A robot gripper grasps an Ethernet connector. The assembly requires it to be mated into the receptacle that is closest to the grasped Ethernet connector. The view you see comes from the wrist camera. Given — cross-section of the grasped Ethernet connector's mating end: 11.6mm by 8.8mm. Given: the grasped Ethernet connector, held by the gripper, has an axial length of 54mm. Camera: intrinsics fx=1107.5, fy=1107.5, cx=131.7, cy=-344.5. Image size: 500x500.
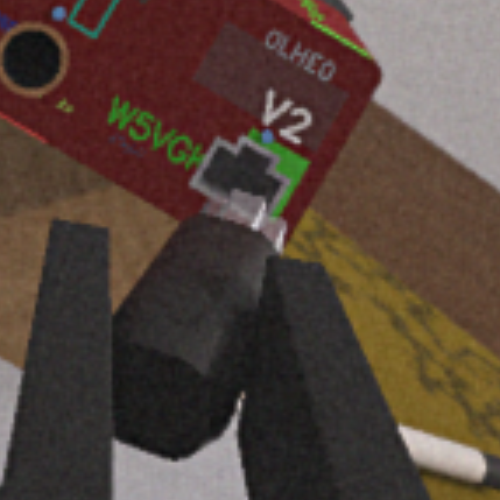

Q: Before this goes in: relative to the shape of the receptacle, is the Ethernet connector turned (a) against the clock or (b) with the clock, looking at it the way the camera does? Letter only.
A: a

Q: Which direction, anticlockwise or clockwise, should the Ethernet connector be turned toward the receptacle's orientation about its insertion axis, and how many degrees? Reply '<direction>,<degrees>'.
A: clockwise,21

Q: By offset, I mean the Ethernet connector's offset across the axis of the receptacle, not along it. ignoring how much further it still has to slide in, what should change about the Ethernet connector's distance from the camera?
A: make it closer

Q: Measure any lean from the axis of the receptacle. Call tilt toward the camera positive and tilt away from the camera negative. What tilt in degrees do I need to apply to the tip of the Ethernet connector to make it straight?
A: +13°

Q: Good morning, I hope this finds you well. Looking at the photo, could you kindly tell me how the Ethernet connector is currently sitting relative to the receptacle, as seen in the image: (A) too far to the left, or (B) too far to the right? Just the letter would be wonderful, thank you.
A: A

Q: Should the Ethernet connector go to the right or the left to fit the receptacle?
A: It should go to the right.

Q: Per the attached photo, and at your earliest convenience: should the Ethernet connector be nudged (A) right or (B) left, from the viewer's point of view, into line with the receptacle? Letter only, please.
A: A

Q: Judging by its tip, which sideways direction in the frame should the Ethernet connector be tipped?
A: Left

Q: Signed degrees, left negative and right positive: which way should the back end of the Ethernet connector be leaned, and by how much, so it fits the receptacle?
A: +14°

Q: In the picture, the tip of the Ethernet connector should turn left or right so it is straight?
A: left
